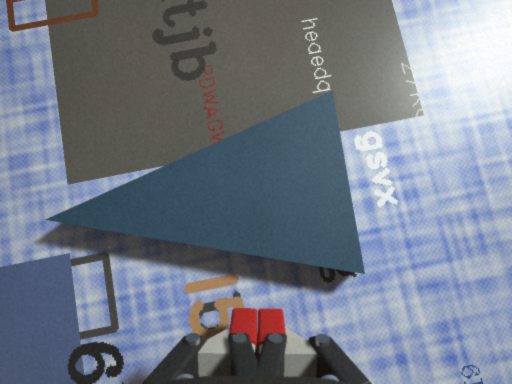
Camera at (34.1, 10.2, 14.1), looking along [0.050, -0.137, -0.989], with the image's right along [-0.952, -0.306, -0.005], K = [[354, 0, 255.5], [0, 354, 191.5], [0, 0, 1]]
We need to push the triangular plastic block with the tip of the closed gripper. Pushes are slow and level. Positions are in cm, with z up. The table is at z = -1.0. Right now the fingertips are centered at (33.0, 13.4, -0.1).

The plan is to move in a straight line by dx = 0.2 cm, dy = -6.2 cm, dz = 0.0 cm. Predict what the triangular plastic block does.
It slides, and turns counterclockwise by about 35° (seen from above).

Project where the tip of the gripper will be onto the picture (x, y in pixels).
(299, 181)

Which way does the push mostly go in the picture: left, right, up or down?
up
